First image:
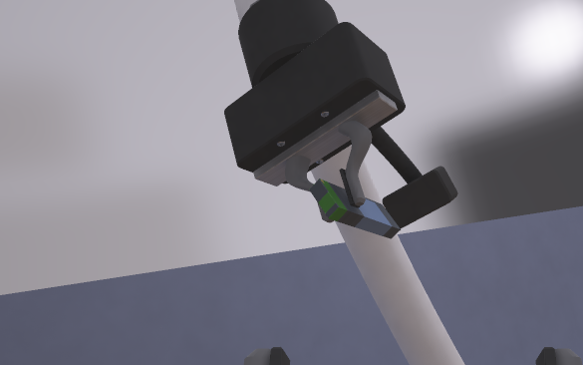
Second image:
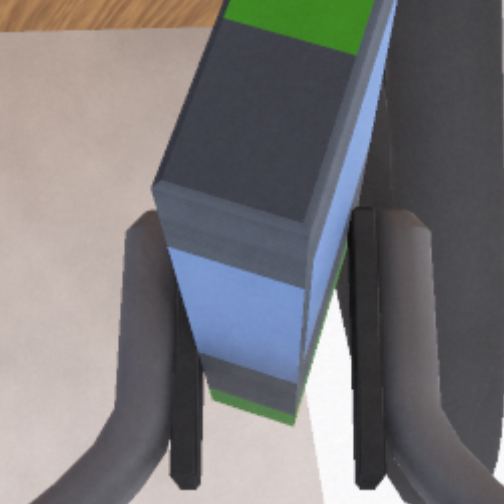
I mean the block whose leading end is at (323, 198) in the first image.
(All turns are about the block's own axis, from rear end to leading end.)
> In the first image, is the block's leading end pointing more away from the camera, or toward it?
Toward
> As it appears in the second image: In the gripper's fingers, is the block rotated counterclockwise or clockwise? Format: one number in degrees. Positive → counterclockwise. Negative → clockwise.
-18
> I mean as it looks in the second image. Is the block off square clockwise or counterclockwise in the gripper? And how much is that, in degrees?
Clockwise, 18°
